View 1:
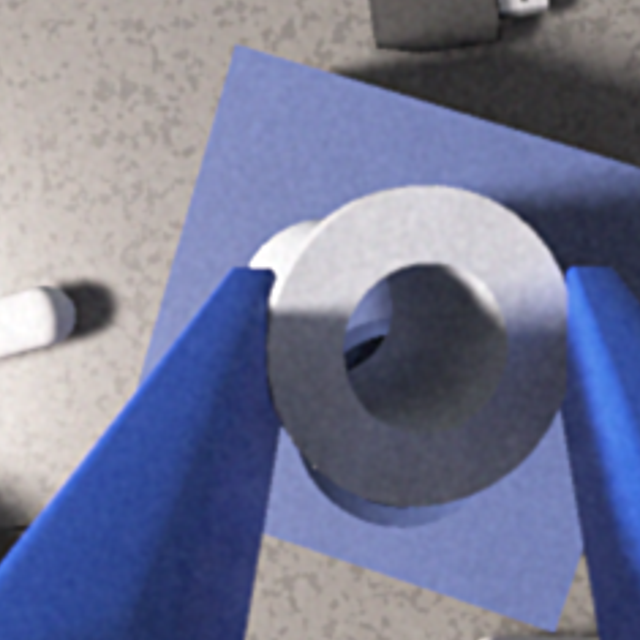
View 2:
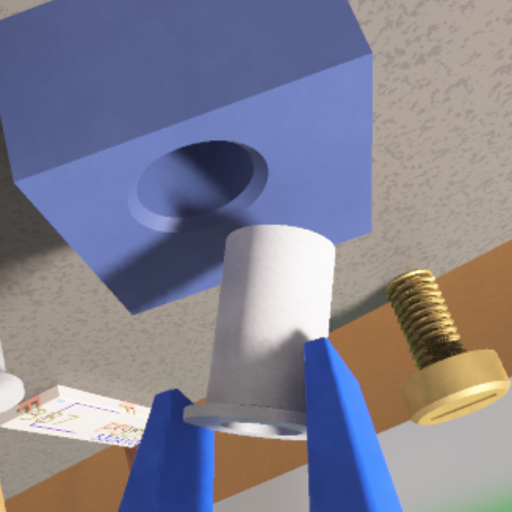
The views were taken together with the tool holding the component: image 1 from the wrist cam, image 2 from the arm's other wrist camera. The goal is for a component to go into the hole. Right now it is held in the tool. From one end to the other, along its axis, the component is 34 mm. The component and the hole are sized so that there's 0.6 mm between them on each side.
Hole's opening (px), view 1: (397, 423)
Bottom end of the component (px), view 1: (329, 309)
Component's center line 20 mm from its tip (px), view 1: (380, 330)
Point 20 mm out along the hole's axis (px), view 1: (373, 453)
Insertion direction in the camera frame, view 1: [0.10, -0.08, 0.99]
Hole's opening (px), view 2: (199, 190)
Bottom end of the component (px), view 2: (280, 247)
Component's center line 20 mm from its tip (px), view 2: (269, 352)
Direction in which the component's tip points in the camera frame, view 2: [0.11, -0.97, 0.22]
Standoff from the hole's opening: 9.6 mm
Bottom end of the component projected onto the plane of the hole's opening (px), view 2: (265, 204)
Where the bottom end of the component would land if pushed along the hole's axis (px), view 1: (343, 304)

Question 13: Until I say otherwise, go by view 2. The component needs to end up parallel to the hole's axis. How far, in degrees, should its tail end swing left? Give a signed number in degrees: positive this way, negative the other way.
-24

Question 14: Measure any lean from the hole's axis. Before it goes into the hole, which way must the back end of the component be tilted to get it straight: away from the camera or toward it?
The back end must be tilted 5° toward the camera.

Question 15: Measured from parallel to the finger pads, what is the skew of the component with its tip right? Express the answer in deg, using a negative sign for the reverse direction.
+19

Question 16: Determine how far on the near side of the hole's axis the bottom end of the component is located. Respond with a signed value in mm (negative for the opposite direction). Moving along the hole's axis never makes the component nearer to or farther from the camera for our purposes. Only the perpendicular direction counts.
-11.4

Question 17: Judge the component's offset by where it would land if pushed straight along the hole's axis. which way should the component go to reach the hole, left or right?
left

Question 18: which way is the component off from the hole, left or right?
right
